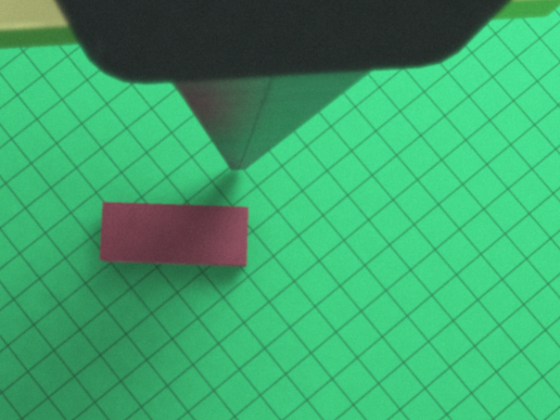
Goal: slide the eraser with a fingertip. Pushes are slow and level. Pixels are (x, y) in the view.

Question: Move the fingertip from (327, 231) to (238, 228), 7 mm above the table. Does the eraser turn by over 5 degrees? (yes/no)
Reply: no
